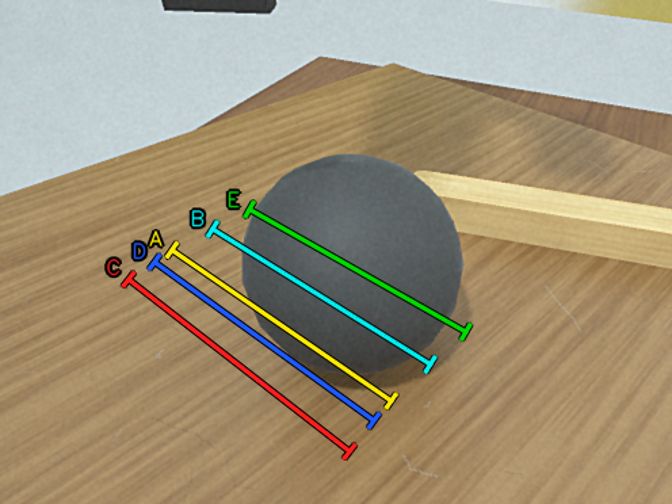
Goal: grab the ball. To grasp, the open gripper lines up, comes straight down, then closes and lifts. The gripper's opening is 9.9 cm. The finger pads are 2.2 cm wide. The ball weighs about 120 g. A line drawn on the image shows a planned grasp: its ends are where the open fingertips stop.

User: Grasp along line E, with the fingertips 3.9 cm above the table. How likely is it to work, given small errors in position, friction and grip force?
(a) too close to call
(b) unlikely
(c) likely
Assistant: c
